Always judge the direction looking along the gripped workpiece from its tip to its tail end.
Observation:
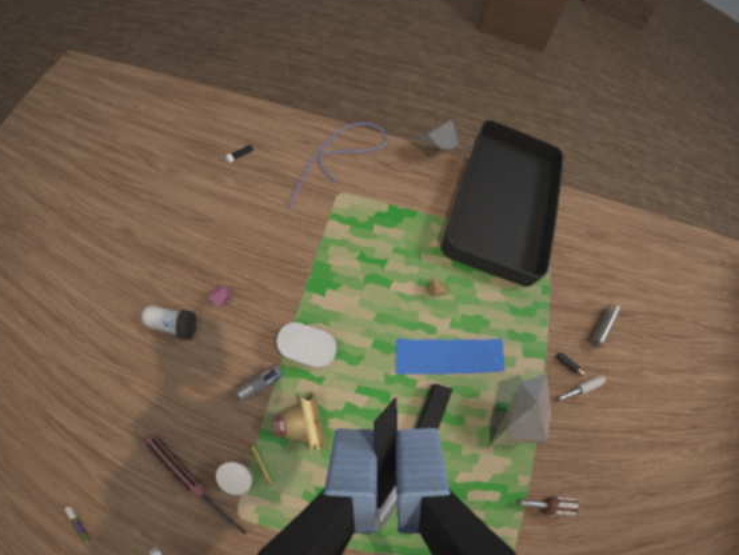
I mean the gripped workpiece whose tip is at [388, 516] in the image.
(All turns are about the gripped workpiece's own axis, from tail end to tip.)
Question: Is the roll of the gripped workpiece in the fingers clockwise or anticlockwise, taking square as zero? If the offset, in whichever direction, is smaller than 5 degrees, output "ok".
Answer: anticlockwise
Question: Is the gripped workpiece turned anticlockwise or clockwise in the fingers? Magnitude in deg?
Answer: anticlockwise, 23 degrees
